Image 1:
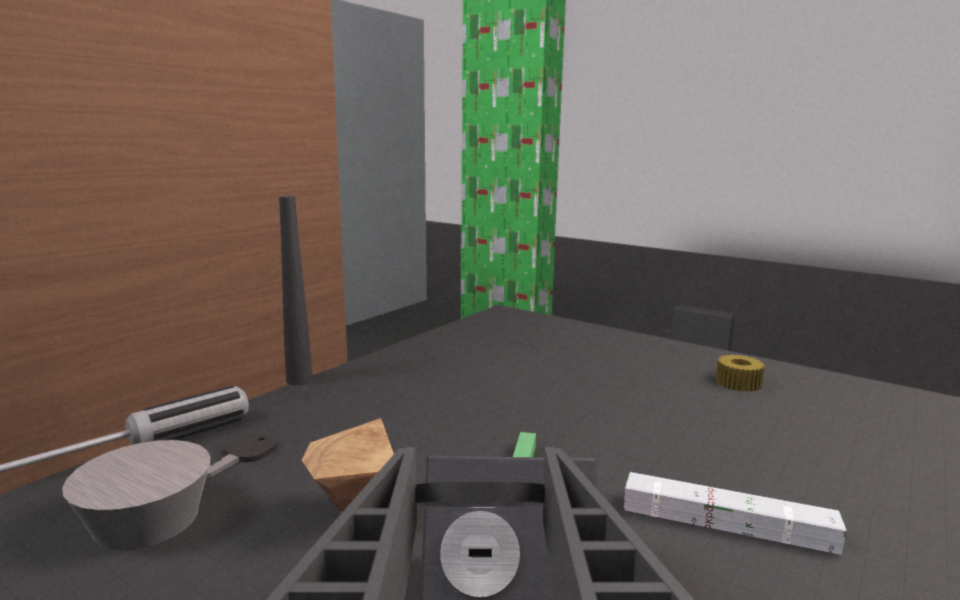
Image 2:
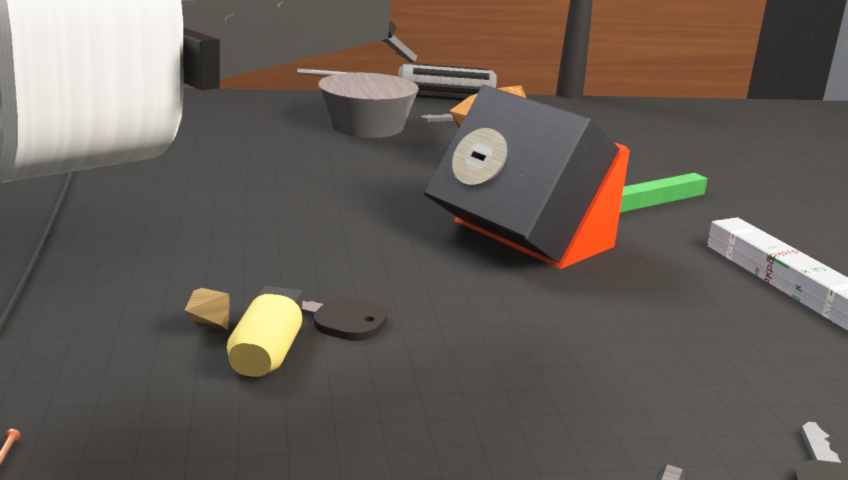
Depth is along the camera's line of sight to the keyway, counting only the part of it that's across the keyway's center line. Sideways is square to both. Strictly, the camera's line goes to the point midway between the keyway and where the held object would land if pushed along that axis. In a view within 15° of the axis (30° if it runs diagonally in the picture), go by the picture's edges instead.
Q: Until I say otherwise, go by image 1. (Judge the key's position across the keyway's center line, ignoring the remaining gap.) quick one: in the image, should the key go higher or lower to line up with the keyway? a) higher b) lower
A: b
